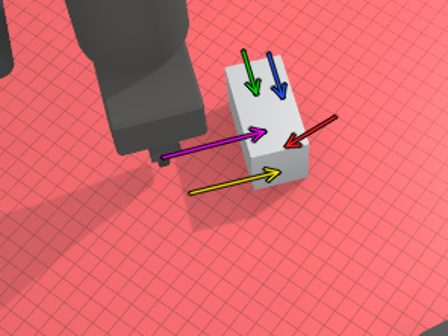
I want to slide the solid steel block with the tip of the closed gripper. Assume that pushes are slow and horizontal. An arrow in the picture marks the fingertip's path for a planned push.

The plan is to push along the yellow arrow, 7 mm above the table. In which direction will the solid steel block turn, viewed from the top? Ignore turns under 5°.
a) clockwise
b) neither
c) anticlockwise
c
